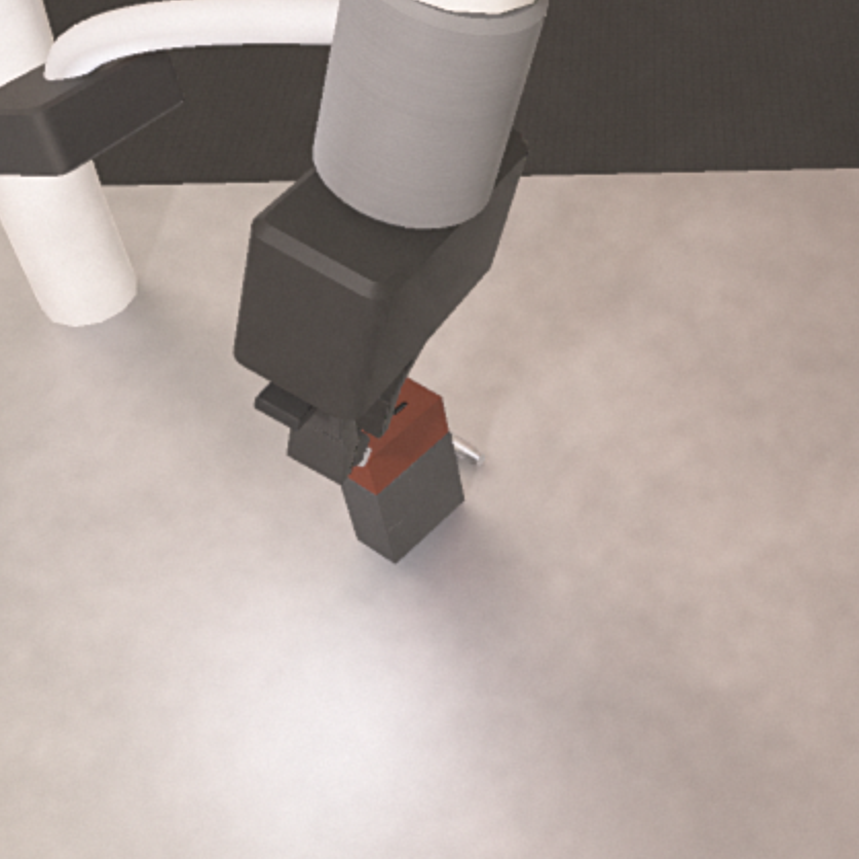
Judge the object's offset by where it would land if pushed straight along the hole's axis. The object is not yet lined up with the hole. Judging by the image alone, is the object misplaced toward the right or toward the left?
Toward the left

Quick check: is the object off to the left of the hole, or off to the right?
It's off to the left.

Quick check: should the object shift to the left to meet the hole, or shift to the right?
It should shift to the right.

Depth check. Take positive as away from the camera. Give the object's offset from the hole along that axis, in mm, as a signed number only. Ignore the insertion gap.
-39.9
